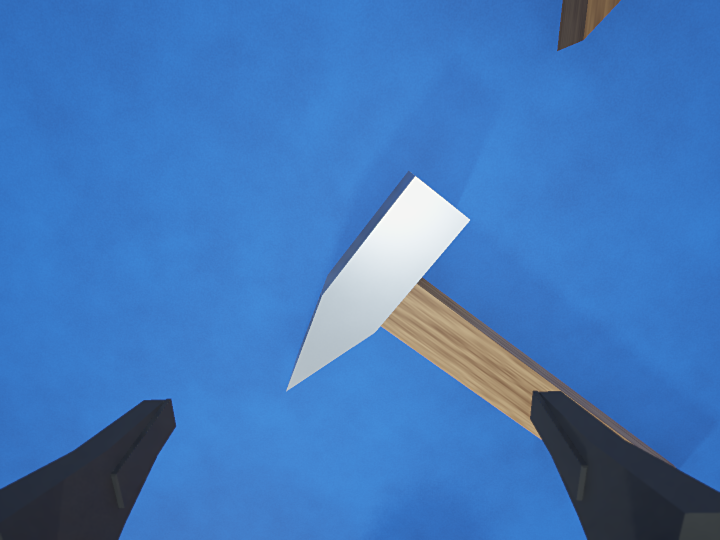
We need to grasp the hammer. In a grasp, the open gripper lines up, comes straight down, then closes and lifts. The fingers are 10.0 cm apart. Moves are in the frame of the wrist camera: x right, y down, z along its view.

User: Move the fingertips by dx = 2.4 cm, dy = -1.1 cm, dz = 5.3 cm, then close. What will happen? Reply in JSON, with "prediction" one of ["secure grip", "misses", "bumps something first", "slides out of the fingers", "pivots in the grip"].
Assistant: {"prediction": "misses"}

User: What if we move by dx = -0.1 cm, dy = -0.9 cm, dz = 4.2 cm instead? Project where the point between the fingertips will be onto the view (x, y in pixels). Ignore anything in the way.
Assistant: [350, 350]

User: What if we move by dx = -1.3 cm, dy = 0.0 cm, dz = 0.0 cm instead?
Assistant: [305, 408]

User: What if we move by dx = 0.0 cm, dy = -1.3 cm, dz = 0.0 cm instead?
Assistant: [351, 360]

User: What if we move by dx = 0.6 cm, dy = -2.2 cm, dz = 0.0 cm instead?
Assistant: [372, 328]
